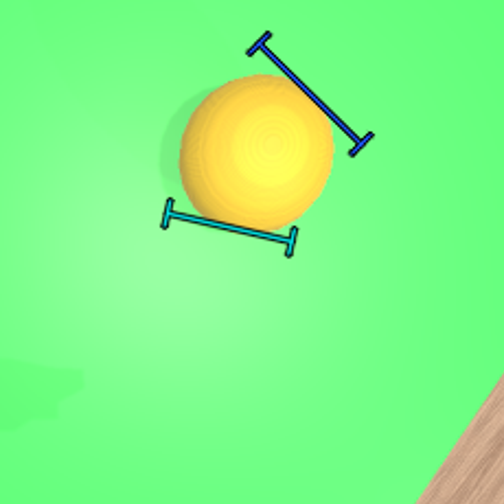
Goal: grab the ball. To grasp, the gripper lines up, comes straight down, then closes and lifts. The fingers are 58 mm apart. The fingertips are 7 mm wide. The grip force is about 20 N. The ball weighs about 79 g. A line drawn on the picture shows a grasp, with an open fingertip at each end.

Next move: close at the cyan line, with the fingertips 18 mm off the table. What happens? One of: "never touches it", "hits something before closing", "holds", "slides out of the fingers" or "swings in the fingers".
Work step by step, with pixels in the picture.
Open fingertips: [167, 213] and [291, 241]
Way in: clear.
The fingers overlap it by 33 mm from their tips.
They meet a corner or a slope.
That's too steep for friction to hold.
Answer: slides out of the fingers
